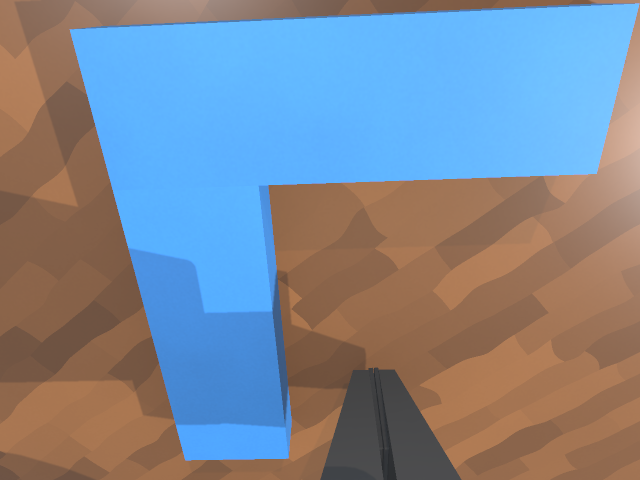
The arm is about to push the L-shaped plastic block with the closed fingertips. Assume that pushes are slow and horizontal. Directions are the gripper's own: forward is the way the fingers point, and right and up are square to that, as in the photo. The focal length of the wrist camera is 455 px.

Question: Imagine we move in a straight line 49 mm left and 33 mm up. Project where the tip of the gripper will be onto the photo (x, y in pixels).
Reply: (179, 295)

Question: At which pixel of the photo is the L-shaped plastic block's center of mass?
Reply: (281, 220)

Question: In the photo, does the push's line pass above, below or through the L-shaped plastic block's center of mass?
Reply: Below it

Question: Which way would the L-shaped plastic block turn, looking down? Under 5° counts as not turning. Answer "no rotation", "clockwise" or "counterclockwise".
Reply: clockwise
